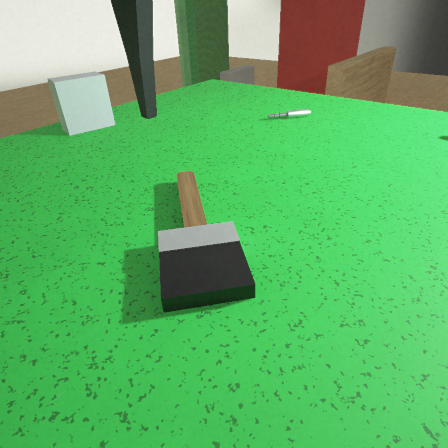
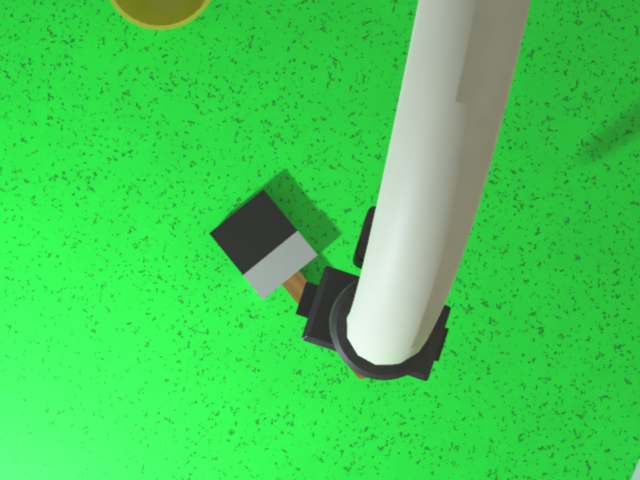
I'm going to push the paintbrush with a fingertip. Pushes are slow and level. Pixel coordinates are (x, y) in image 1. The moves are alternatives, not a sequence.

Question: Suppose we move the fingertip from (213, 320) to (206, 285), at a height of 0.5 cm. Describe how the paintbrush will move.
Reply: It slides along with almost no turn.

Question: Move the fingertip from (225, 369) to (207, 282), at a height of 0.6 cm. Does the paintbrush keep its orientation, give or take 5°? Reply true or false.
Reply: true

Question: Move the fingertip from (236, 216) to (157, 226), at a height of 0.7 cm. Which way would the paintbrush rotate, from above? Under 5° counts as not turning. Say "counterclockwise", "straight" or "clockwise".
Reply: counterclockwise

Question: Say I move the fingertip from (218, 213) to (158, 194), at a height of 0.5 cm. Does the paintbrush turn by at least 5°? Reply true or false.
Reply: true

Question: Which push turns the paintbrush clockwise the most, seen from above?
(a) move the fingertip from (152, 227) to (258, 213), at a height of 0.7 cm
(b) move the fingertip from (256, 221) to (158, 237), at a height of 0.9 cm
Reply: (a)

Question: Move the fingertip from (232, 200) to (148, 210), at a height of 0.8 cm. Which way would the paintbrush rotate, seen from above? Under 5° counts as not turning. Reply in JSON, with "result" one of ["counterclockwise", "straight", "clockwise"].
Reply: {"result": "counterclockwise"}

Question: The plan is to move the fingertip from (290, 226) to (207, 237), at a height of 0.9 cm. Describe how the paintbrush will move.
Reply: It slides, and turns clockwise by about 10° (seen from above).

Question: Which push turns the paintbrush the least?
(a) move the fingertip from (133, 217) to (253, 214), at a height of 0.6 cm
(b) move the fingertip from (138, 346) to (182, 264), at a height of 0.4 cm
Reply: (b)
